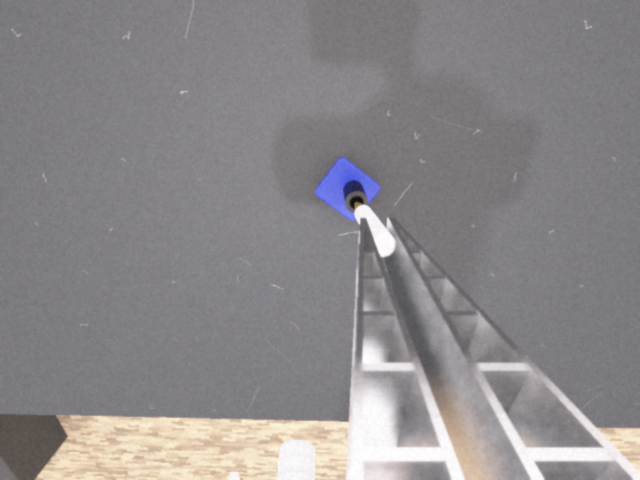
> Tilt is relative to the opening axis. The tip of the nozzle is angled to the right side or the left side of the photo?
It is angled to the left side.
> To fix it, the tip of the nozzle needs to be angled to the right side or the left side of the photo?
It needs to be angled to the right side.
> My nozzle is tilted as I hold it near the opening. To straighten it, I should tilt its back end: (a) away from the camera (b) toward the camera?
a
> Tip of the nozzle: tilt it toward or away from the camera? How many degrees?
Toward, 4°
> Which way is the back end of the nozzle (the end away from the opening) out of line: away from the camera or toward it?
Toward it
